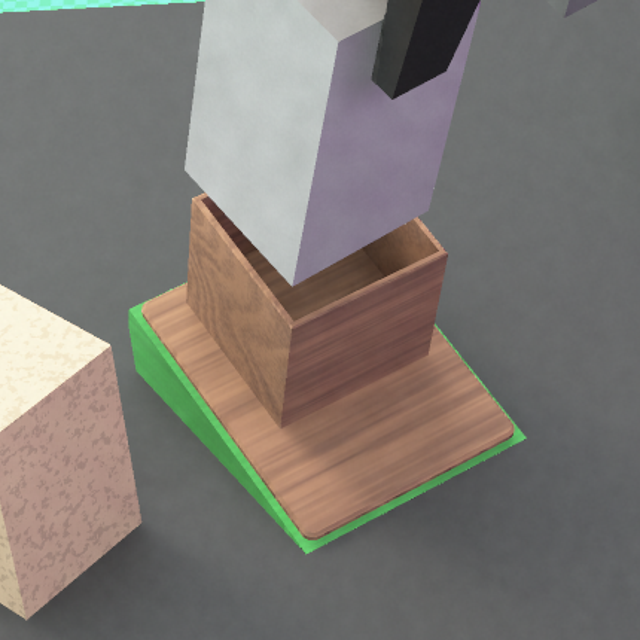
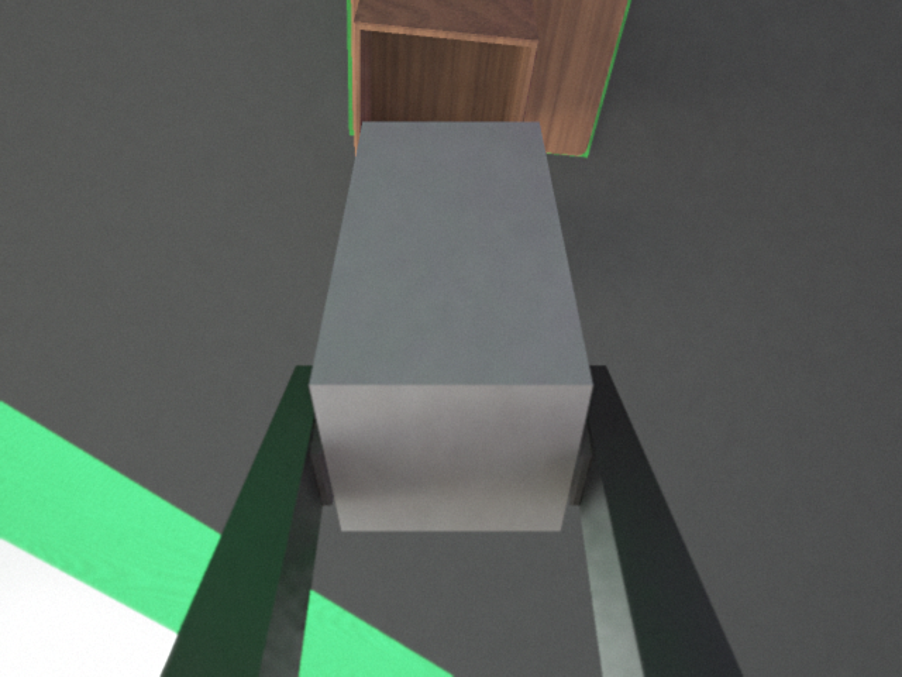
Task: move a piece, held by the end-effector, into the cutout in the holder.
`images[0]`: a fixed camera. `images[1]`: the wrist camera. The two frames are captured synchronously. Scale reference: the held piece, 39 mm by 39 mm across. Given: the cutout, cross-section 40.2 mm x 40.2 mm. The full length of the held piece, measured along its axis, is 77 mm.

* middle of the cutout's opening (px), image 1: (319, 225)
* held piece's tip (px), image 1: (306, 190)
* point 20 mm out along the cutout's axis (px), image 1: (326, 170)
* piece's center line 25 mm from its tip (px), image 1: (320, 116)
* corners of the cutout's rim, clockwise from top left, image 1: (200, 199), (344, 134), (439, 251), (293, 321)
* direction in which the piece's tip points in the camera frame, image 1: [-0.13, 0.58, 0.80]
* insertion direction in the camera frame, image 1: [-0.09, 0.57, 0.82]
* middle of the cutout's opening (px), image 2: (439, 117)
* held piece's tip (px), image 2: (450, 198)
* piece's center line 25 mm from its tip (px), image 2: (450, 262)
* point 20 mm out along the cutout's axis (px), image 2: (437, 161)
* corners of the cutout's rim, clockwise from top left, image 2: (359, 29), (531, 47), (505, 191), (360, 178)
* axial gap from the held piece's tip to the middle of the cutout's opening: 23 mm
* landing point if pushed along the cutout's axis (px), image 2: (452, 148)
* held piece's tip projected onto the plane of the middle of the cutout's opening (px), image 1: (299, 251)

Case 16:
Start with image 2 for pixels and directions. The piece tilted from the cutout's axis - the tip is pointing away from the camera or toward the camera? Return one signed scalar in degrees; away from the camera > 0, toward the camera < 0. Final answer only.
3

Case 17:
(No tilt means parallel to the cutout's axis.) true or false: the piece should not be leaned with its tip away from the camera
true

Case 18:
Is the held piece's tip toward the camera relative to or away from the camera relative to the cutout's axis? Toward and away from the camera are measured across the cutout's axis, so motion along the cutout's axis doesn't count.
away

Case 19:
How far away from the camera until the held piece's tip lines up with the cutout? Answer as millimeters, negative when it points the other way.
-8

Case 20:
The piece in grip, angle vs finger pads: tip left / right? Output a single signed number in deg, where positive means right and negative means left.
0

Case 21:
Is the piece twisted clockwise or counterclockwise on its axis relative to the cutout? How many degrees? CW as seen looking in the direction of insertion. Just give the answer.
5° counterclockwise

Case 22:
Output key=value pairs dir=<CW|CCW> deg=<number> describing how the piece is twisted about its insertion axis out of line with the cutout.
dir=CCW deg=5

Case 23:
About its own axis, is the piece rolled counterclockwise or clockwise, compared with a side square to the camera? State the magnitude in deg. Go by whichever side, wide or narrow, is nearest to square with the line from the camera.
0°

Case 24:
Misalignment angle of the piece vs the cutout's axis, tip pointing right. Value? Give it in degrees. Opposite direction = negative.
-1

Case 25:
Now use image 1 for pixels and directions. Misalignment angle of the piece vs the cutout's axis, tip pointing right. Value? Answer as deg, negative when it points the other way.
-3

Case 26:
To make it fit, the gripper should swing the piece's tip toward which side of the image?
Right

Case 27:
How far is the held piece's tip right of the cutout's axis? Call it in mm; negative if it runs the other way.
-4

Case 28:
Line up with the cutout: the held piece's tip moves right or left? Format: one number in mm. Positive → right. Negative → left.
4
